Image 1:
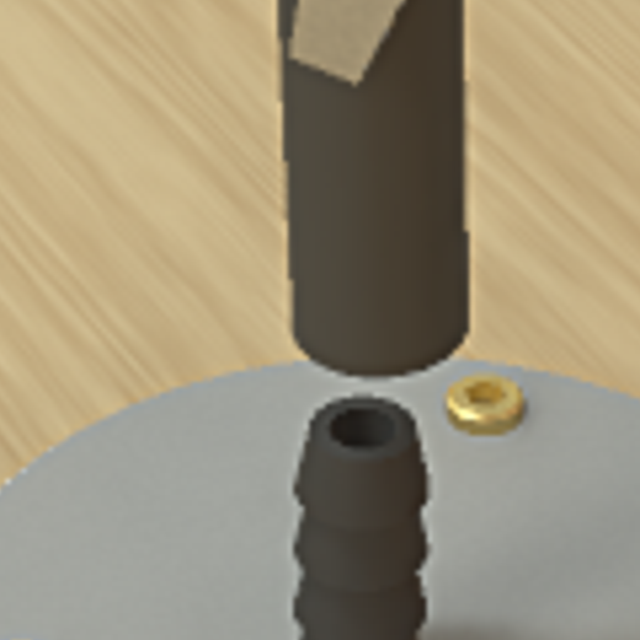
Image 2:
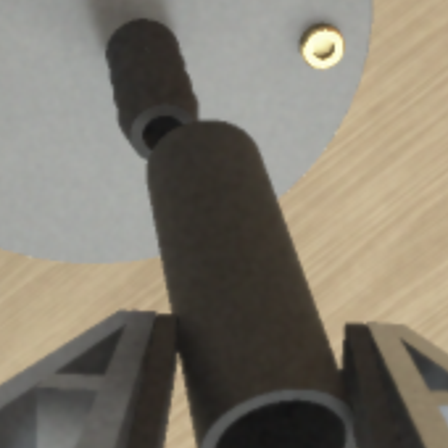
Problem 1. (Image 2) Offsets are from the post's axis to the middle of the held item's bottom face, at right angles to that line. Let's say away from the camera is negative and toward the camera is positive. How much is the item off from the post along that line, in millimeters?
+0.9 mm
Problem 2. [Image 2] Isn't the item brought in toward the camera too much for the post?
Yes
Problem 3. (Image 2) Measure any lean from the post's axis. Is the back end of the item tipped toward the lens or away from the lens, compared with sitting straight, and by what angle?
Away from the lens, 2°
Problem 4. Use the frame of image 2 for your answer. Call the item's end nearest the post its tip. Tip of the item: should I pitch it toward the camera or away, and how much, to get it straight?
Away, 2°
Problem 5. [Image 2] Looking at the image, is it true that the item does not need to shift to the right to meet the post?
Yes
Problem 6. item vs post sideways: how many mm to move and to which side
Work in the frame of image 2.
3.4 mm, left
